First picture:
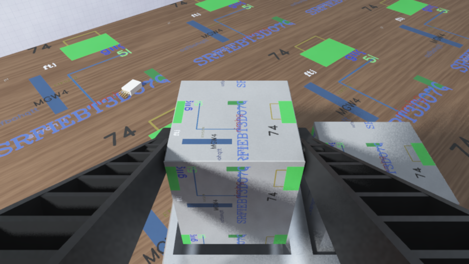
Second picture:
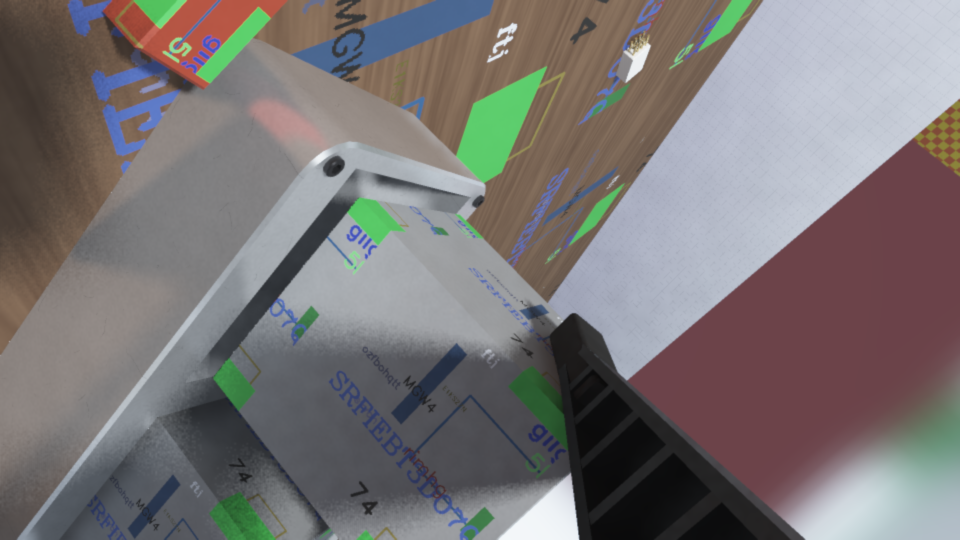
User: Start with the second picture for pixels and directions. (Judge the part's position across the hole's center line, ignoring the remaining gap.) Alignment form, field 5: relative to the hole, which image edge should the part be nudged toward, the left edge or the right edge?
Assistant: Right edge
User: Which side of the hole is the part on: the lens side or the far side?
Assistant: the far side
